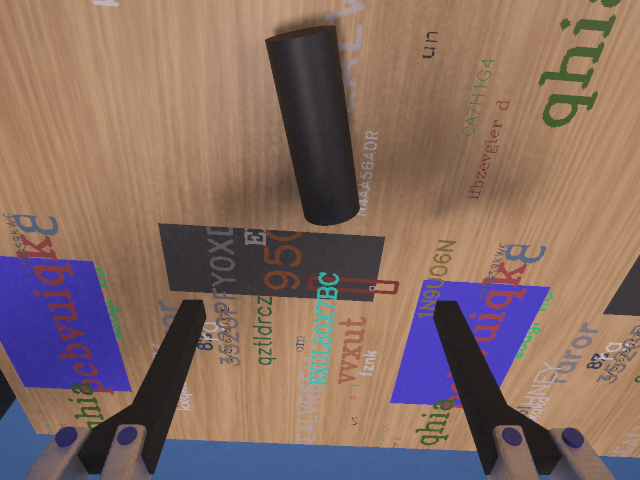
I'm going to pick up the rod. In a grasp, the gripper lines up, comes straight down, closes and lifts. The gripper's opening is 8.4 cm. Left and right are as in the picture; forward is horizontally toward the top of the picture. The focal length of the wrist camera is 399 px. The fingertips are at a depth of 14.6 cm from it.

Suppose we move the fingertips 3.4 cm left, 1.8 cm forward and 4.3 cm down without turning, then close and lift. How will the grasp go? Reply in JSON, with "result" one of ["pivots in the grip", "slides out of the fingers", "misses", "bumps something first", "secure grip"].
{"result": "bumps something first"}

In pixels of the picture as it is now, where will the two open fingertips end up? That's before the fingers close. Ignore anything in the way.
[143, 209] and [338, 209]
